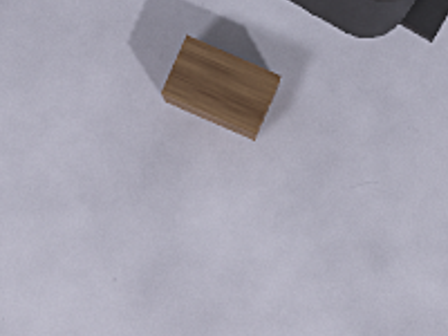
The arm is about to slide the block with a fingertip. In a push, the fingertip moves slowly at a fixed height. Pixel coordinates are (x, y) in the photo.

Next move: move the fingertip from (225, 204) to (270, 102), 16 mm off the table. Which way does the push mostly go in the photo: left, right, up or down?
up

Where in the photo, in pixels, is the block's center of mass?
(221, 89)

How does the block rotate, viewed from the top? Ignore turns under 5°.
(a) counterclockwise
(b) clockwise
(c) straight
a
